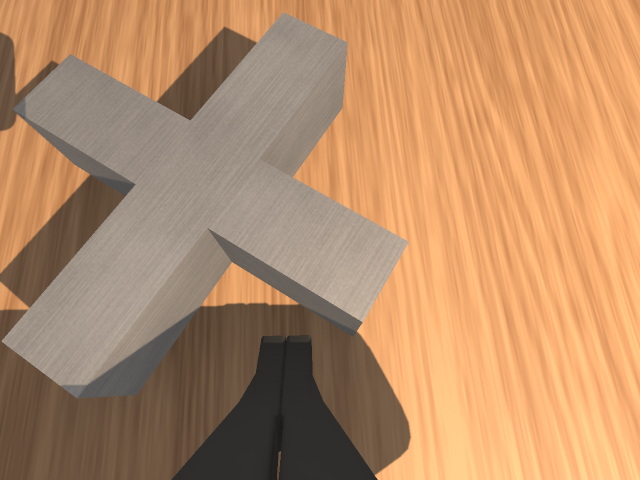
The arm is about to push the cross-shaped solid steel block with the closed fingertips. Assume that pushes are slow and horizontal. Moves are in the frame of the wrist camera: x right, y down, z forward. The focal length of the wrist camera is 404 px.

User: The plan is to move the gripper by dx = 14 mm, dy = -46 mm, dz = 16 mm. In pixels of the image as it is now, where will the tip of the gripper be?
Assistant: (331, 208)

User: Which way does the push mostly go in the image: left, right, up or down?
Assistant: up

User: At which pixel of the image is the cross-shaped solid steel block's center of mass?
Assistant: (212, 196)

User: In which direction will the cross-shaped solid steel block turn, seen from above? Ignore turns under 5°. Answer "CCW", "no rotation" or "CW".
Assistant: CCW

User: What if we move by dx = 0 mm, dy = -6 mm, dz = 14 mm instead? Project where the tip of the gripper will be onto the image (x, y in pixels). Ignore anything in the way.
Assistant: (290, 324)
